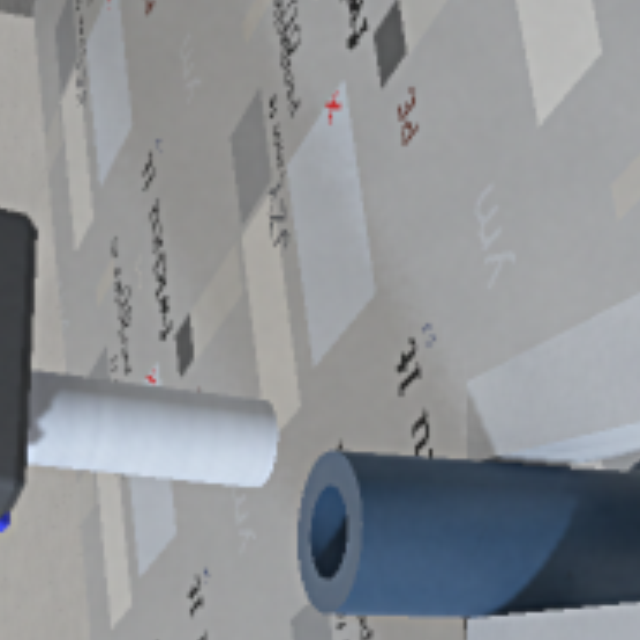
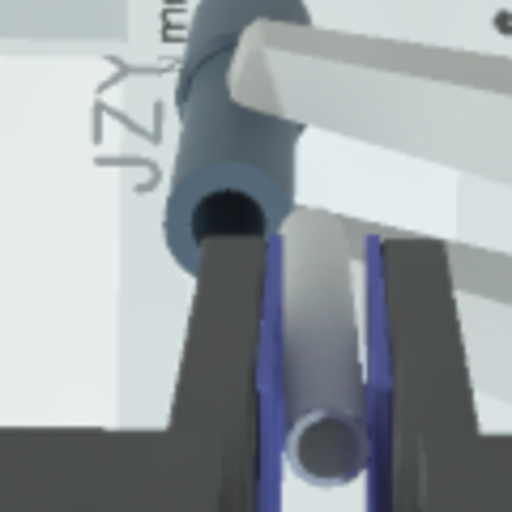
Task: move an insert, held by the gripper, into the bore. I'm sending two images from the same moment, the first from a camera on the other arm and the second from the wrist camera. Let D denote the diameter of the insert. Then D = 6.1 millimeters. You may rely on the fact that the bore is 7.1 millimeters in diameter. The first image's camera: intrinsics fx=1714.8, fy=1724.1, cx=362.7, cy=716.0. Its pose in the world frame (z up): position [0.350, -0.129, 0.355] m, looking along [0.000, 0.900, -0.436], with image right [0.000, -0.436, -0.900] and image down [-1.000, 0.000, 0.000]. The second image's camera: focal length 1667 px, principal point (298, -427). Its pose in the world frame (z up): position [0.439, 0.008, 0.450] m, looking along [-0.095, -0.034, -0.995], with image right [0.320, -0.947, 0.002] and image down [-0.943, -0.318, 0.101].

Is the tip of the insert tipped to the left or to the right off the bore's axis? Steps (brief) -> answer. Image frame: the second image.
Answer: Tip at (312, 239)
30 mm back along its center line: (327, 438)
If it were straight, that would be at (308, 448)
The difference has a component of 18.0 px to the right
At about 14.14 px/mm, that's 18.0 / 14.14 = 1.3 mm
Its rear end leans asin(1.3 / 30) = 2° that way, so its tip points to the left
=> left
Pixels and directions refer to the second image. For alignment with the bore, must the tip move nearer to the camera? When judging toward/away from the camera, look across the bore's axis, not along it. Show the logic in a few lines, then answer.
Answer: The second image: tip at (312, 239), bore at (228, 225)
The first image: tip at (260, 444), bore at (328, 532)
Let g be the gap along the axis, d the offset away from the second image's camera, and s the offset to the right in the second image
s ≈ 7.7 mm
In the second image it looks 0.4 mm out along the axis: 0.45 g + 0.89 d - 0.05 s = 0.4
In the first image it looks 5.1 mm out along the axis: 0.92 g - 0.14 d - 0.37 s = 5.1
Solving: g = 8.1 mm, d = -3.2 mm
=> no
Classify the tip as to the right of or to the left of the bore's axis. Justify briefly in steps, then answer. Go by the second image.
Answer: Tip at (312, 239), bore at (228, 225)
Gap along the axis ≈ 8.1 mm
Pushed straight in, it lands at (313, 196)
Its miss has a component of 82.3 px to the right
Scale that way ≈ 10.68 px/mm
Offset = 82.3 / 10.68 = 7.7 mm
=> right
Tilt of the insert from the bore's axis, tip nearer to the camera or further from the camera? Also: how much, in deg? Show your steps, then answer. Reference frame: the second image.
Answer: If it were straight, the insert would be seen about 27° from end-on
It's seen about 26° from end-on
Its rear end leans 27 - 26 = 1° nearer to the camera, so its tip points further from the camera
=> further, 1°
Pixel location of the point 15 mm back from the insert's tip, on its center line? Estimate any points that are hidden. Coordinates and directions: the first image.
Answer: (52, 419)
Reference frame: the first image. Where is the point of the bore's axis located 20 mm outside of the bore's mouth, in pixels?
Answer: (70, 519)
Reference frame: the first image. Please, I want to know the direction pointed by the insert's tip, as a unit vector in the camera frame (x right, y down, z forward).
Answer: [0.89, 0.04, 0.45]
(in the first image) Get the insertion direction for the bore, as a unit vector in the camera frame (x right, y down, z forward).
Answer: [0.91, 0.00, 0.42]
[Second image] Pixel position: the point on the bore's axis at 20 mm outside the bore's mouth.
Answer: (214, 343)
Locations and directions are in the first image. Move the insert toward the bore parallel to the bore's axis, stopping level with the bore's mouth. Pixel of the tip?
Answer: (365, 451)
